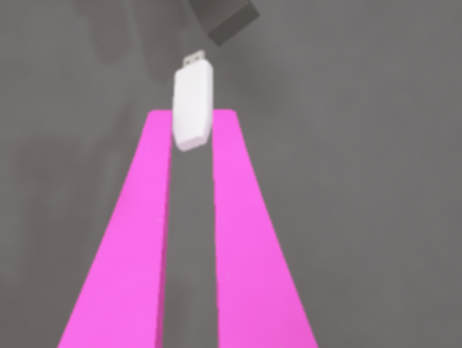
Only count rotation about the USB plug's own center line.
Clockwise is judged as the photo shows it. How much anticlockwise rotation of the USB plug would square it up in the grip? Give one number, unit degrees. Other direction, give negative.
-31.2
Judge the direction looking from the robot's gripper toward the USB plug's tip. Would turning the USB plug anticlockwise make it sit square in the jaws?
no
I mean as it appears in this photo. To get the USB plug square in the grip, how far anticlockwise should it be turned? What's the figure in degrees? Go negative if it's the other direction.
-31.2
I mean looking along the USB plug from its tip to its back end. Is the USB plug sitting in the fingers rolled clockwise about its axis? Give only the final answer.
yes
